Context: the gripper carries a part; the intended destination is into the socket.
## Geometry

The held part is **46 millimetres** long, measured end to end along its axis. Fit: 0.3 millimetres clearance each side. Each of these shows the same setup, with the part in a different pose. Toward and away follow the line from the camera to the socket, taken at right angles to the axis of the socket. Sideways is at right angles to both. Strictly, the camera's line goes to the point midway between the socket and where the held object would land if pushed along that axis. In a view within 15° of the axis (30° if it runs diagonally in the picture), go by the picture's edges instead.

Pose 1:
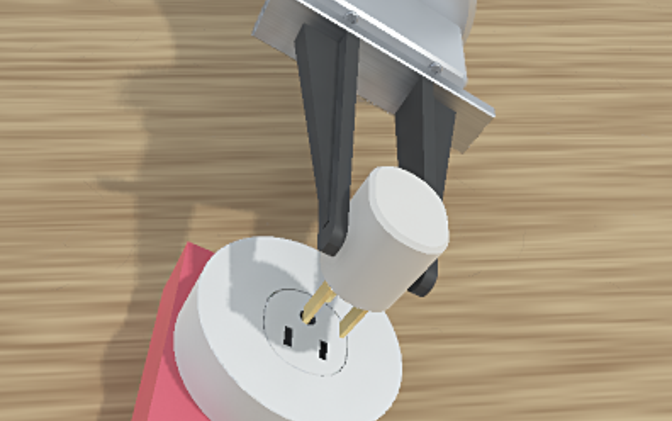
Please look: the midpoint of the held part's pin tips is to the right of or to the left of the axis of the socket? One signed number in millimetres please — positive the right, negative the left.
0
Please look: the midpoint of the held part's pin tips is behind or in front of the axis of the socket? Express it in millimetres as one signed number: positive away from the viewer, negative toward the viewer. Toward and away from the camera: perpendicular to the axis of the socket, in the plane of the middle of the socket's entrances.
0
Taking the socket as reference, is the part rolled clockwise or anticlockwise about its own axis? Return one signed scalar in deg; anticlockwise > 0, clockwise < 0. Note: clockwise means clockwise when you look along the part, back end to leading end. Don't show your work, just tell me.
0.0
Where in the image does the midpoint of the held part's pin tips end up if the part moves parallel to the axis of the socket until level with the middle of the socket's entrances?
(306, 331)

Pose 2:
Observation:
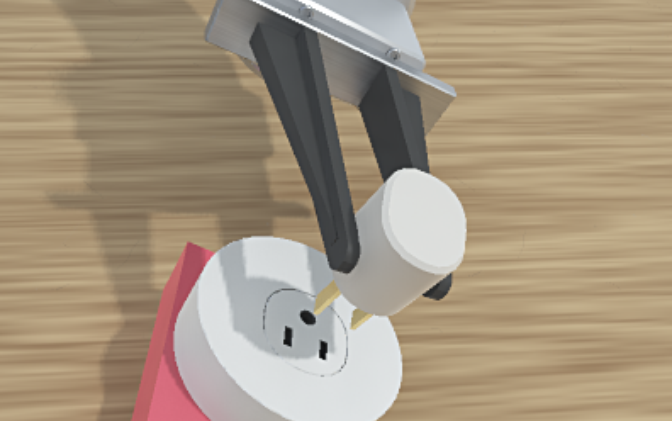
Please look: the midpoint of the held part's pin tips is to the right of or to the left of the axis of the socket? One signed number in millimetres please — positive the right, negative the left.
1
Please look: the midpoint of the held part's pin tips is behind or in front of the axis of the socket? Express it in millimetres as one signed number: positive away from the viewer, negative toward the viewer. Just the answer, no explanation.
2
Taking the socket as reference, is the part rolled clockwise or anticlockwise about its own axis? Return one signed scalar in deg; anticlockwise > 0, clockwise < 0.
-0.5
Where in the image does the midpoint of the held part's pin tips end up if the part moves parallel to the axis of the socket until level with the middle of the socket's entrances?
(312, 329)

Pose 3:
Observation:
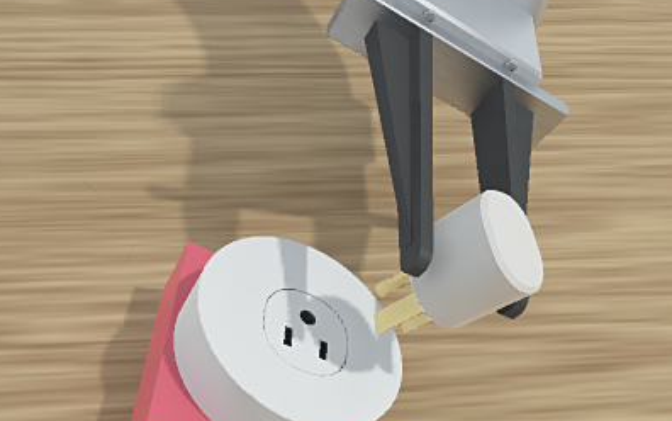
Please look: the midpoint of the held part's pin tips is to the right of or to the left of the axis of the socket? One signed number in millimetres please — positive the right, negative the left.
14
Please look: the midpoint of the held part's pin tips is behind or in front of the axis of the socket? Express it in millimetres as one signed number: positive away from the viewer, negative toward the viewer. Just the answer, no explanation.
10
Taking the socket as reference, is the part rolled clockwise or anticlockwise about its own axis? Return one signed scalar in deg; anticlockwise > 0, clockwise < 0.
30.5
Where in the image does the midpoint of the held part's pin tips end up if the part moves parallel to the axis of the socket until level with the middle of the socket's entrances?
(351, 343)

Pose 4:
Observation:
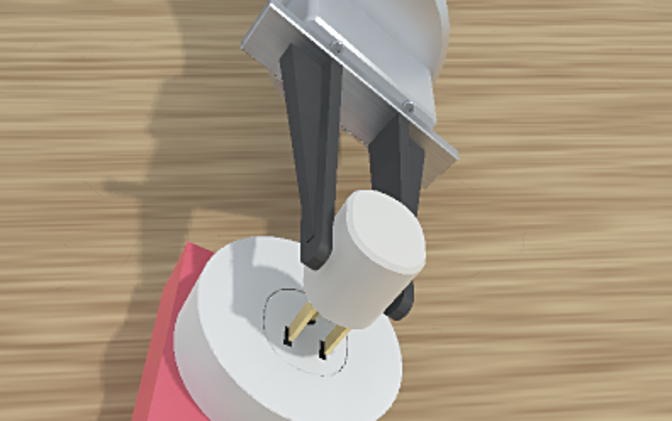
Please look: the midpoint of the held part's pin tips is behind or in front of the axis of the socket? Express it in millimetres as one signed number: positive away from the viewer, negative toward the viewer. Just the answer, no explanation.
0
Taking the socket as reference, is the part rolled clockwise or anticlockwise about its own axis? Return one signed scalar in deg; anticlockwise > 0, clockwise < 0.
0.0
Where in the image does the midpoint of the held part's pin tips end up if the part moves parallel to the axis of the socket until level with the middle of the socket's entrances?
(306, 331)

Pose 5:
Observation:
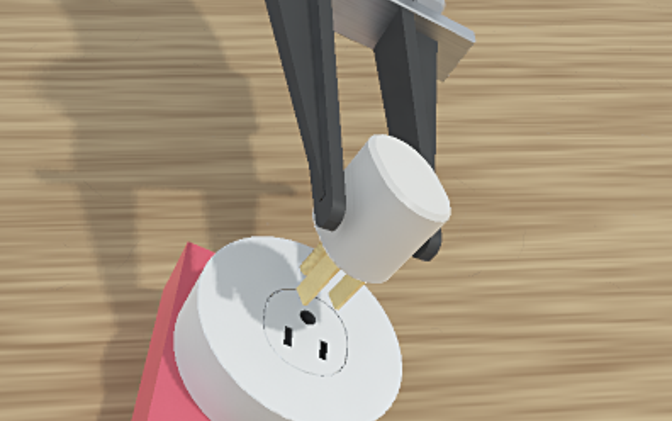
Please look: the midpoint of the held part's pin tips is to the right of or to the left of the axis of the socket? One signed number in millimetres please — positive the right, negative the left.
-8
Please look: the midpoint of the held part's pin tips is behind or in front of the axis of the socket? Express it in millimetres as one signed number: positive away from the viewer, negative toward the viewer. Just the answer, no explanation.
0
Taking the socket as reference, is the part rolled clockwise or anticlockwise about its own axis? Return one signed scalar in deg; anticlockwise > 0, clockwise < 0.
24.3
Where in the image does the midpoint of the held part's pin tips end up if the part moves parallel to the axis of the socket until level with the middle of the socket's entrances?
(288, 315)

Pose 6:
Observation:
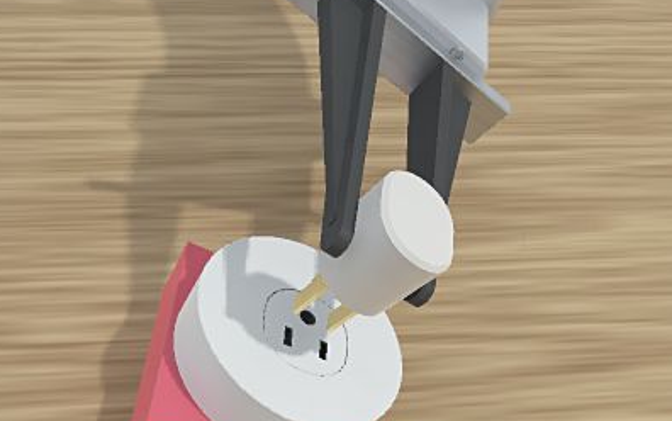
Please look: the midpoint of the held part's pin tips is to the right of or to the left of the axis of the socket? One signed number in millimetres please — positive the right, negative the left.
-4
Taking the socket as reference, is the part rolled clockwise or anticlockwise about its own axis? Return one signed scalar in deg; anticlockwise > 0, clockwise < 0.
0.0
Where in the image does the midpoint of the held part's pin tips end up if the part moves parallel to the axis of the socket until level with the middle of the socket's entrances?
(294, 325)

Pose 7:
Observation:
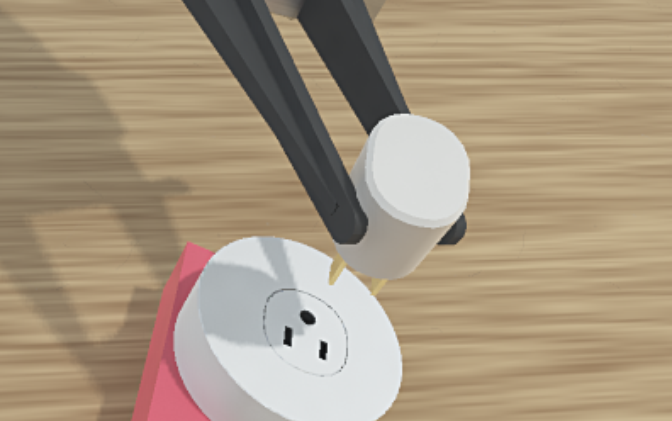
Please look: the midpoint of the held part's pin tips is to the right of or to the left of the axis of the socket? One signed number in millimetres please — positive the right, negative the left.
-2
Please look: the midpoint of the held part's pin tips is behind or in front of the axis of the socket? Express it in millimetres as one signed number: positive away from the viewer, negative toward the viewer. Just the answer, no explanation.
1
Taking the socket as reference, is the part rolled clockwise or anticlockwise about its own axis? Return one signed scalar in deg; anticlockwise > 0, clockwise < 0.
2.2
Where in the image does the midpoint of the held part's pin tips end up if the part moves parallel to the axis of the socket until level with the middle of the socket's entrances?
(304, 326)

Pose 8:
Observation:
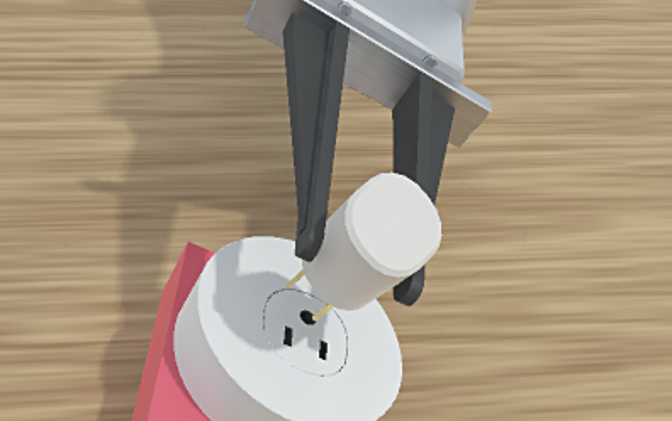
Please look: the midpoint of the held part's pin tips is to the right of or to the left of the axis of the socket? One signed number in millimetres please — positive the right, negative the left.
-6
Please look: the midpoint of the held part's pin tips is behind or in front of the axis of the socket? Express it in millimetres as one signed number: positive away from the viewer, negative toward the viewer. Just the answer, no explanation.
5
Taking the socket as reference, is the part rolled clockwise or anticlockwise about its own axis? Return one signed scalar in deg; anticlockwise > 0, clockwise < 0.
-31.5
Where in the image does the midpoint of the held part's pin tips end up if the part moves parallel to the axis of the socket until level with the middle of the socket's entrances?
(298, 311)
